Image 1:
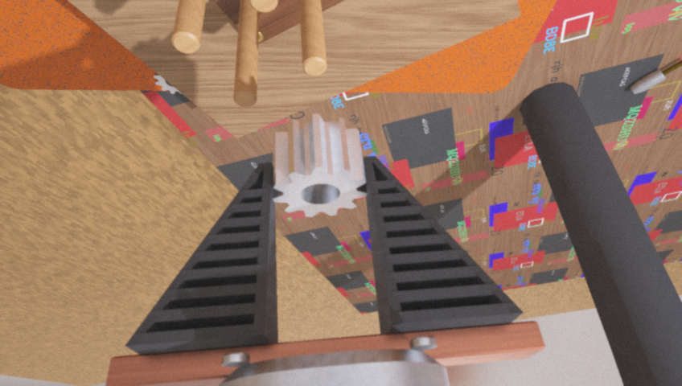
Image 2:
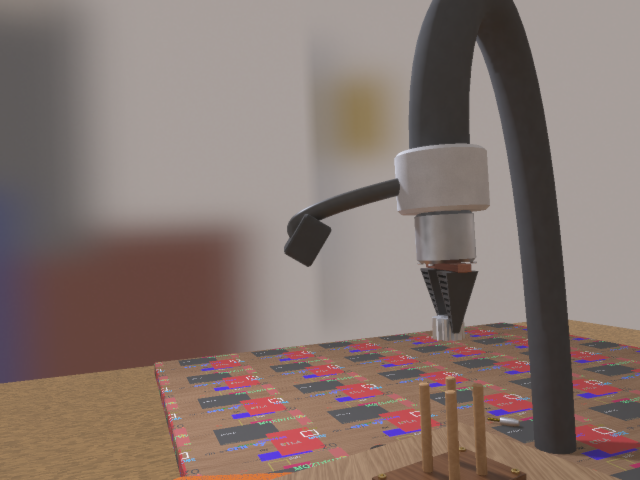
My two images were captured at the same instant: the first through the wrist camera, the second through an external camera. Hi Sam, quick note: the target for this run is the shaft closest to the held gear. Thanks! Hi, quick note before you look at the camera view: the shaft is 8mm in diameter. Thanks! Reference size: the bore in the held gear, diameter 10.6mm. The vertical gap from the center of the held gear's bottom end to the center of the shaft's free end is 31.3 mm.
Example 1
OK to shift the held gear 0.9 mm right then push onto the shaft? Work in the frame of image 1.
Yes. It's already straight, so go ahead.
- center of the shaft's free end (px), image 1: (314, 68)
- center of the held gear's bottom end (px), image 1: (316, 143)
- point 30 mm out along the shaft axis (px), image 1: (319, 140)
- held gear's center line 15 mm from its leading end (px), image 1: (319, 187)
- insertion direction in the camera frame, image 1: [-0.08, -0.84, 0.54]
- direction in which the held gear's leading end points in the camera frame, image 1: [-0.08, -0.84, 0.54]
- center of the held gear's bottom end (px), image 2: (448, 338)
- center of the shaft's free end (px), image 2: (450, 377)
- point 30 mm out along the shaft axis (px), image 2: (448, 339)
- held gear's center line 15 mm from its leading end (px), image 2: (447, 319)
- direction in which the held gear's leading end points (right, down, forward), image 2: [0.04, 1.00, -0.02]
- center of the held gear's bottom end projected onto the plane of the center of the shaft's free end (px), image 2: (450, 377)
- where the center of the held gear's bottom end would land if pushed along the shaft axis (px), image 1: (311, 67)
